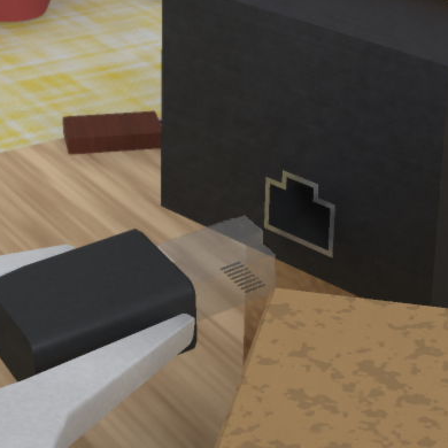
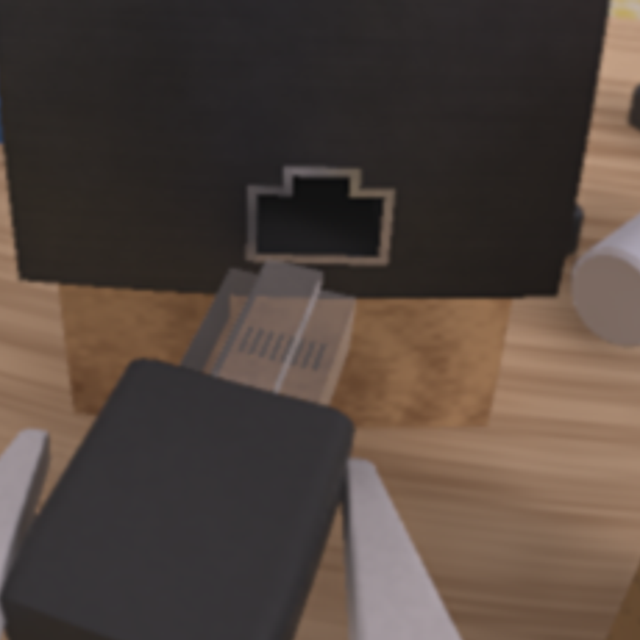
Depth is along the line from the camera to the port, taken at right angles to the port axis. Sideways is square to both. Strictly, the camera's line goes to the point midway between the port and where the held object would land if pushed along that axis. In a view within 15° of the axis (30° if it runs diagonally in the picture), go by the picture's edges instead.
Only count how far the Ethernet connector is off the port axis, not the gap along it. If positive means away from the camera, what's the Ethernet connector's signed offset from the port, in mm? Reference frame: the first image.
+4.8 mm
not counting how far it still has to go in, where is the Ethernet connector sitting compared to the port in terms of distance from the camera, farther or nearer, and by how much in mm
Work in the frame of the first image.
farther, 4.8 mm
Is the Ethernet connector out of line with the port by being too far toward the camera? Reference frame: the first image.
No
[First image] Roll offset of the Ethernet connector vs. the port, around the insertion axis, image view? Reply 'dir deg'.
cw 2.9
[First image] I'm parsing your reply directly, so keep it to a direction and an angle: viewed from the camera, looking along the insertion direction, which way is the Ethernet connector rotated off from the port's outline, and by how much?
clockwise 2.9°
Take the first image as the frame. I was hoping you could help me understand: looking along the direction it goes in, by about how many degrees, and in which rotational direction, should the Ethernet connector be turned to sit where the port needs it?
2.9° counterclockwise
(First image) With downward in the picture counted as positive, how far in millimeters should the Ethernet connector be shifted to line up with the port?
-2.1 mm
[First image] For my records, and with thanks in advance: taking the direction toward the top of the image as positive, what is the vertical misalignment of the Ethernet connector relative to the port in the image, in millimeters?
-2.1 mm
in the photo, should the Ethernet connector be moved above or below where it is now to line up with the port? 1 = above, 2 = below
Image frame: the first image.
1
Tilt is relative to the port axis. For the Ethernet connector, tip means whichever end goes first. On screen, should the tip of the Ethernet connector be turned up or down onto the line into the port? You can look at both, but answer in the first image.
up
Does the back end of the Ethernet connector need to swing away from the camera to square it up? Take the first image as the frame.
No
